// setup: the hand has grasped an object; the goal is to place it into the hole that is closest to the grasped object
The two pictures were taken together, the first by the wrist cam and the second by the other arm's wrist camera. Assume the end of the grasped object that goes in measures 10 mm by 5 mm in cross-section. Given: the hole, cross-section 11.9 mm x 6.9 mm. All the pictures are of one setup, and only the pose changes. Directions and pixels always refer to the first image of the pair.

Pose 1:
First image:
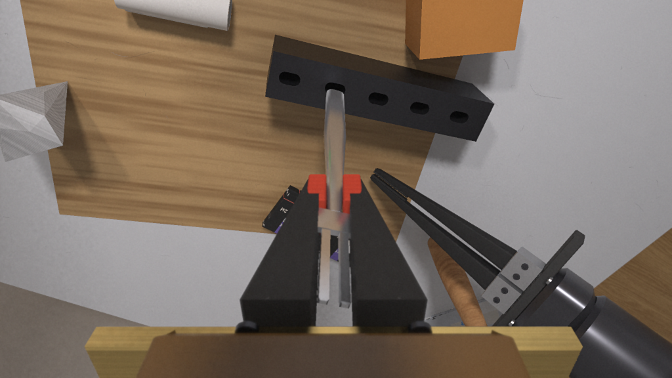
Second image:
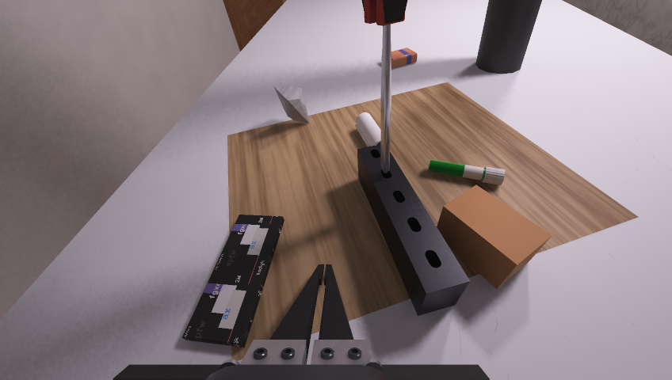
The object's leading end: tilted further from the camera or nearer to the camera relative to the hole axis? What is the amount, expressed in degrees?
3° further

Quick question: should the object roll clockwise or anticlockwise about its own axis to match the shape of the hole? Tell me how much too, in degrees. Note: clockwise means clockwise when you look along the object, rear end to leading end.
1° clockwise

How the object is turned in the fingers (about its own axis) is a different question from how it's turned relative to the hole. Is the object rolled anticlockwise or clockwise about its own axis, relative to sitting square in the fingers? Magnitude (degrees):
14° clockwise

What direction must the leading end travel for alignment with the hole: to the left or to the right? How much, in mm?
0.5 mm right

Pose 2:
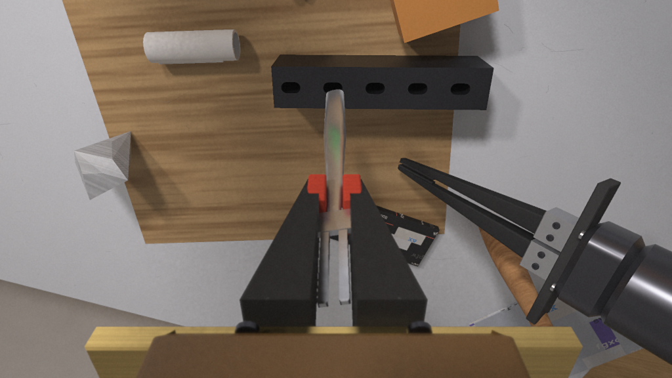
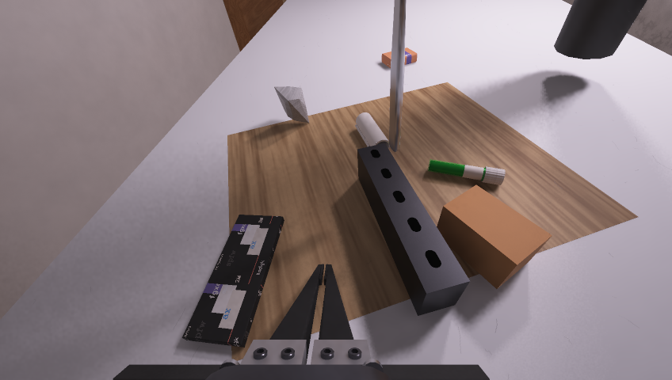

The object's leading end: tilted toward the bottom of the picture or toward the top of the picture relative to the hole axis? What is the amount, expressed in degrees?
3° up

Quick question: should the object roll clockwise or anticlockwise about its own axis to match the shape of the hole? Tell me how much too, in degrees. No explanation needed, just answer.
10° clockwise

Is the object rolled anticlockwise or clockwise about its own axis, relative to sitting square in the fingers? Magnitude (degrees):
10° anticlockwise

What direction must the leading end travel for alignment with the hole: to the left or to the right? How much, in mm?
2.1 mm left
